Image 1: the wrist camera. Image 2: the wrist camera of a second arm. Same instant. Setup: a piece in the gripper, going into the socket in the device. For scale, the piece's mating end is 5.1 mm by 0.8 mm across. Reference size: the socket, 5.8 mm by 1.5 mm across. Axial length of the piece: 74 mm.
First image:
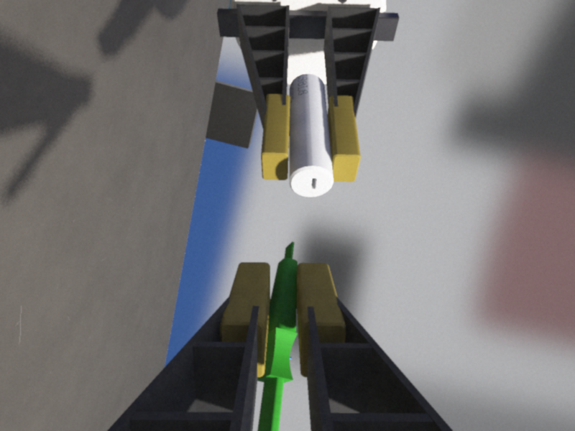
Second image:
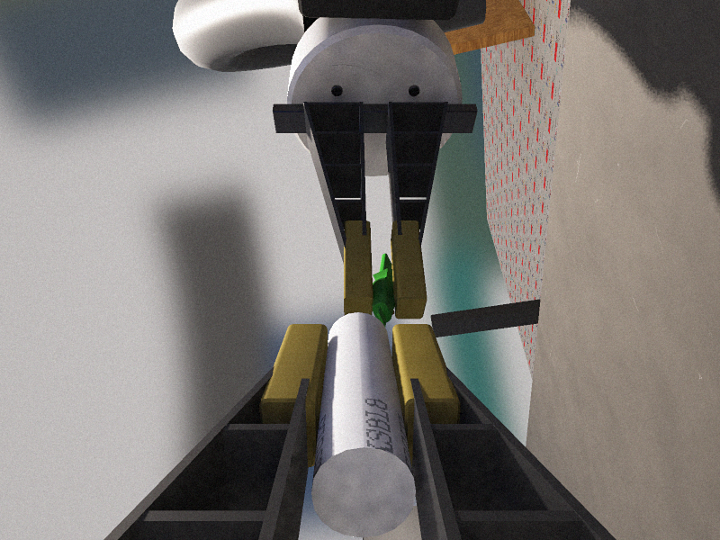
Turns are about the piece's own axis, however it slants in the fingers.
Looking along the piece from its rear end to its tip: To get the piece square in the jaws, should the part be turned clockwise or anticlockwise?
Anticlockwise
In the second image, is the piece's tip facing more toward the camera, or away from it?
Toward
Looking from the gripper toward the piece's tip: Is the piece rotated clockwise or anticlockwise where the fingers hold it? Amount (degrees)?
Clockwise, 26 degrees
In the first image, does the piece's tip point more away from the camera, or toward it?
Away
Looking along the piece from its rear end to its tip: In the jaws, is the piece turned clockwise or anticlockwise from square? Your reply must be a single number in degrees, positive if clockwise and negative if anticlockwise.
26
